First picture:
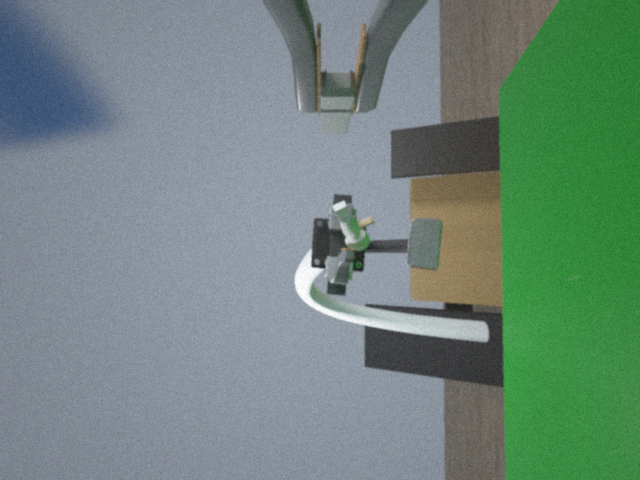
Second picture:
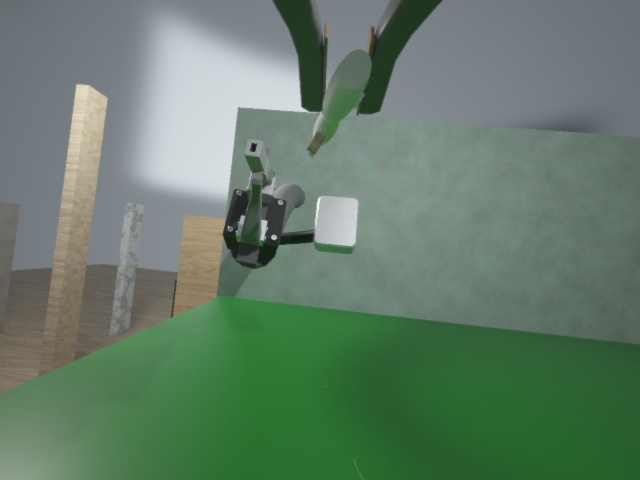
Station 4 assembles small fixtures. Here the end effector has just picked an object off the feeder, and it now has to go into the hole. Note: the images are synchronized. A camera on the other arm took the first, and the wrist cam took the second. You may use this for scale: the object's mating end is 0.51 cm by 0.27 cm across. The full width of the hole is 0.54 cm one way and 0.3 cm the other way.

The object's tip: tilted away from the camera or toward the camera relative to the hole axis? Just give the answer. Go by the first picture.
away
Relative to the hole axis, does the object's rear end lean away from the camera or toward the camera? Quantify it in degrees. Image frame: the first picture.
10° toward
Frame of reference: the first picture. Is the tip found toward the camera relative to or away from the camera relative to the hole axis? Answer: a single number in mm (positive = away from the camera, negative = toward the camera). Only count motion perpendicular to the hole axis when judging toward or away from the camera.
-30.3
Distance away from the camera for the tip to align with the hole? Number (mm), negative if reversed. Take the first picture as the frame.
30.3
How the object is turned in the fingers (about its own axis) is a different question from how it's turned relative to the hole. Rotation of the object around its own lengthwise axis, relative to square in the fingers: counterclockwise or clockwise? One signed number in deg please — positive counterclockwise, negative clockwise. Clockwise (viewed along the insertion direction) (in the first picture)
-28
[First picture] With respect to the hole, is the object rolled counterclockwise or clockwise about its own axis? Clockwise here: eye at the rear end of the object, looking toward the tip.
clockwise
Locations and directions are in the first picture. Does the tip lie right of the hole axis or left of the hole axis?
right
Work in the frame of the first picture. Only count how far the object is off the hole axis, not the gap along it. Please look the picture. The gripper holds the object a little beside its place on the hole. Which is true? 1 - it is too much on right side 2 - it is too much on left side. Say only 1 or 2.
1
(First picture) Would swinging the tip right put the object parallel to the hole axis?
yes
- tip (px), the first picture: [339, 206]
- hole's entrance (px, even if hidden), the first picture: [333, 124]
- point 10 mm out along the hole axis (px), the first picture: [332, 137]
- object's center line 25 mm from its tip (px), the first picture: [350, 226]
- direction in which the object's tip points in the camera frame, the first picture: [-0.29, -0.28, -0.91]
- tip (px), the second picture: [312, 152]
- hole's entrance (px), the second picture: [253, 147]
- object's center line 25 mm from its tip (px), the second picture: [324, 130]
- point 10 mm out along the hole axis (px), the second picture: [248, 133]
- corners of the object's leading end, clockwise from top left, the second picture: [313, 146], [317, 149], [312, 158], [308, 155]
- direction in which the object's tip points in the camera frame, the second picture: [-0.21, -0.01, 0.98]
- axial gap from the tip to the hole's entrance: 4.3 mm
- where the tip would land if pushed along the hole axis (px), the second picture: [313, 157]
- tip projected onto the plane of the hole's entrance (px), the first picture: [340, 203]
